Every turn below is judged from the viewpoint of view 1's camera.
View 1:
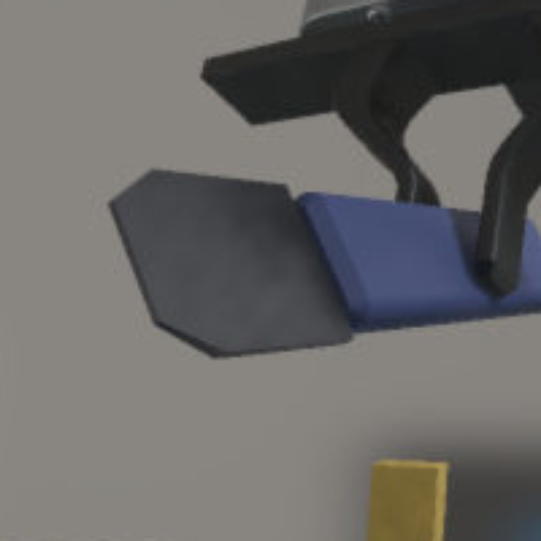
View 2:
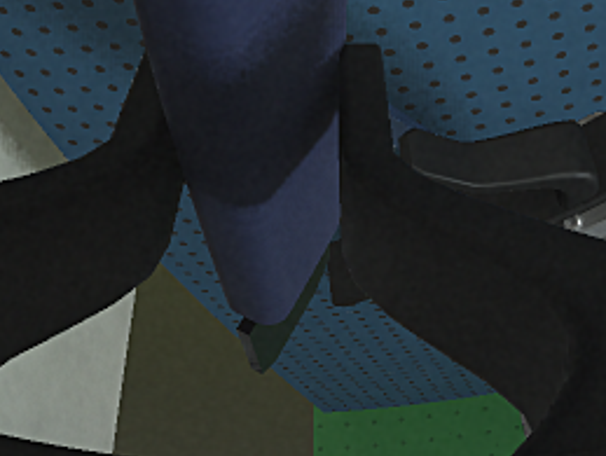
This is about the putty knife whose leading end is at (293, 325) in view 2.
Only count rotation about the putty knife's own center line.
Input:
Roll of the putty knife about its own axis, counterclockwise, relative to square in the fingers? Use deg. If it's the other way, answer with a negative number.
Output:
25.4
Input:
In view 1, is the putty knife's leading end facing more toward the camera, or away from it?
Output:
toward
